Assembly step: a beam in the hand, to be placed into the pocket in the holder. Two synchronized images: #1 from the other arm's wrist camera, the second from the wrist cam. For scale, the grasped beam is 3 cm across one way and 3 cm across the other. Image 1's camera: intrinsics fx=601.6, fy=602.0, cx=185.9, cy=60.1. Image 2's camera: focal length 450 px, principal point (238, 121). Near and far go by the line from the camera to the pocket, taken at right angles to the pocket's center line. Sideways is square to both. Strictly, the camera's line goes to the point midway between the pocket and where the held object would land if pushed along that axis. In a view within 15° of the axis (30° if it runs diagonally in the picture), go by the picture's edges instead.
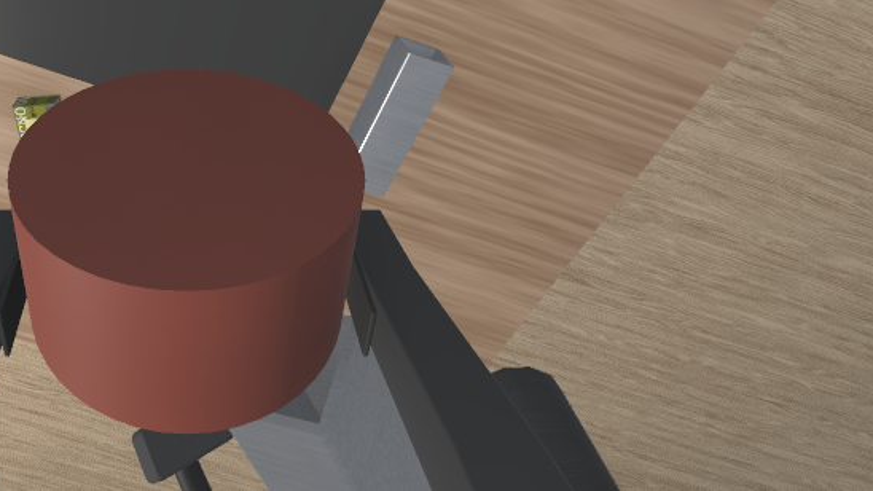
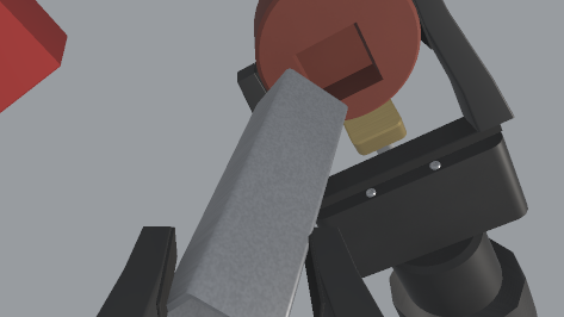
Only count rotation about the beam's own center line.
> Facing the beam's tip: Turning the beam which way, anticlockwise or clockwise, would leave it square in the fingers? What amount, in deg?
27 deg clockwise
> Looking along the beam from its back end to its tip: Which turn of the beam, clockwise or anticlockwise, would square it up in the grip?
Anticlockwise
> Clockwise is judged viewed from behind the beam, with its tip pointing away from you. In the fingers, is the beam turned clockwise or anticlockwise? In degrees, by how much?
27 deg clockwise
